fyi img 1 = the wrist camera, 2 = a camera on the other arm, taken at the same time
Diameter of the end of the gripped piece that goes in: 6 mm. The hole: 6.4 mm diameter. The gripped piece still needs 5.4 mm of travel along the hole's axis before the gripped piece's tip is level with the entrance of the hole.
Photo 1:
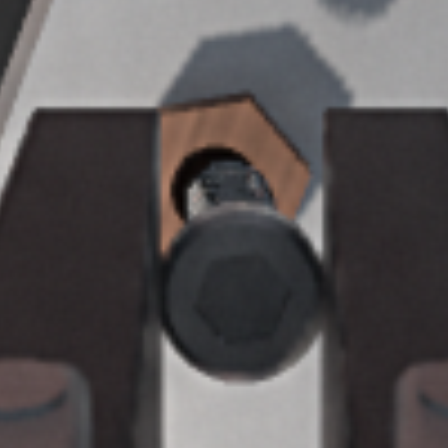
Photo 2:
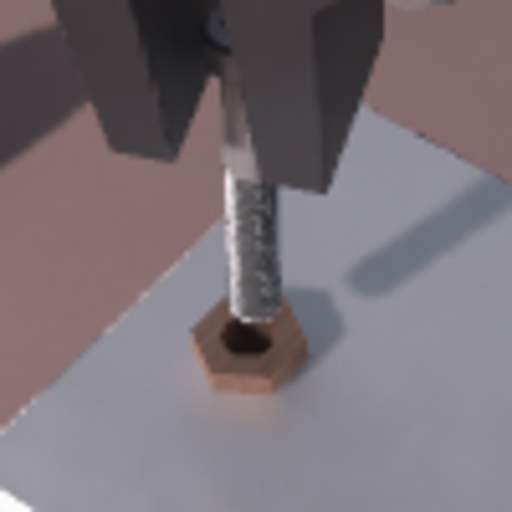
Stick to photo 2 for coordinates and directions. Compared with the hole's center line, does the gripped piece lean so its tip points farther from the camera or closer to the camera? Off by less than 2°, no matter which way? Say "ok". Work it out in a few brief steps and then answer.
If it were straight, the gripped piece would be seen about 40° from end-on
It's seen about 45° from end-on
Its rear end leans 45 - 40 = 5° farther from the camera, so its tip points closer to the camera
Final answer: Closer
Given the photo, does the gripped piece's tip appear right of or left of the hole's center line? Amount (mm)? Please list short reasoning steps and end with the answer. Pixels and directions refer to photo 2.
Tip at (255, 304), hole at (248, 335)
Gap along the axis ≈ 5.4 mm
Pushed straight in, it lands at (258, 334)
Its miss has a component of 10.2 px right
Scale that way ≈ 8.69 px/mm
Offset = 10.2 / 8.69 = 1.2 mm
Final answer: Right, 1.2 mm
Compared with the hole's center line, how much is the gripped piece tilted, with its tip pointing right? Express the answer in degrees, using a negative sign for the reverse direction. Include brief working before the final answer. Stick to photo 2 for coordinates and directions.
Tip at (255, 304)
20 mm back along its center line: (251, 174)
If it were straight, that would be at (241, 187)
The difference has a component of 11.4 px right
At about 9.27 px/mm, that's 11.4 / 9.27 = 1.2 mm
Its rear end leans asin(1.2 / 20) = 3° that way, so its tip points left
Final answer: -3
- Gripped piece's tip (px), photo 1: (230, 202)
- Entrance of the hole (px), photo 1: (215, 190)
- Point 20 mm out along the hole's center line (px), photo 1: (212, 263)
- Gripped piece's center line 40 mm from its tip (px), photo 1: (242, 296)
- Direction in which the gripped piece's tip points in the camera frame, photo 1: [-0.02, 0.07, 1.00]
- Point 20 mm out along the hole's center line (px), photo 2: (234, 220)
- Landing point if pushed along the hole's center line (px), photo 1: (231, 185)
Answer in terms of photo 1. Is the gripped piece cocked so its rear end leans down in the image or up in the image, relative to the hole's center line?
Up
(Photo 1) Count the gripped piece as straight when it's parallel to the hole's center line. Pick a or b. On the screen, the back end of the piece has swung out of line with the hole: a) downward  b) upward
b
